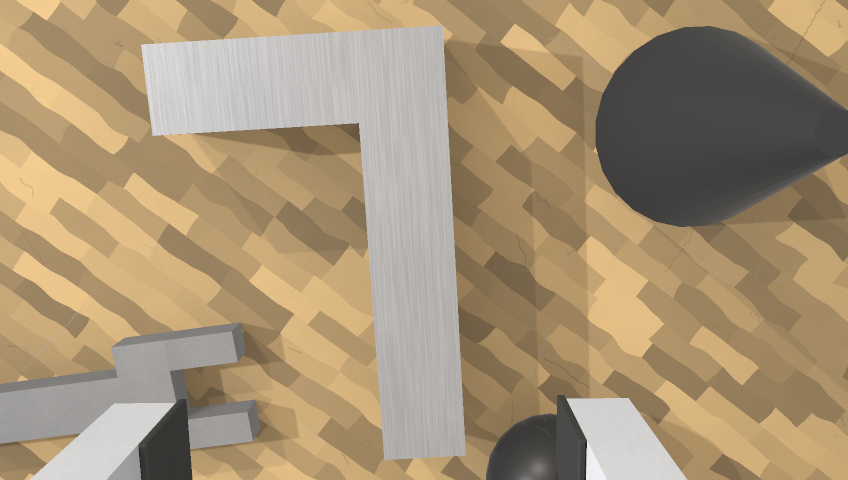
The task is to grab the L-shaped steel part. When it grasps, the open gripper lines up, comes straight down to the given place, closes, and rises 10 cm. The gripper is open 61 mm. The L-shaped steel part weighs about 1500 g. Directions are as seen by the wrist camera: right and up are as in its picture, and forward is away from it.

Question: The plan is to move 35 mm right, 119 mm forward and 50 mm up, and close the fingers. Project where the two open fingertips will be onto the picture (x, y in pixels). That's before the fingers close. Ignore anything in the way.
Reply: [411, 194] and [591, 191]

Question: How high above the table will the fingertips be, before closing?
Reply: 14 mm

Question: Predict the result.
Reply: A finger hits the L-shaped steel part on the way in.

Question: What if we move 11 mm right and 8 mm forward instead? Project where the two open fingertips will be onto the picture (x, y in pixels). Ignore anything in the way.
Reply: [267, 433] and [609, 430]
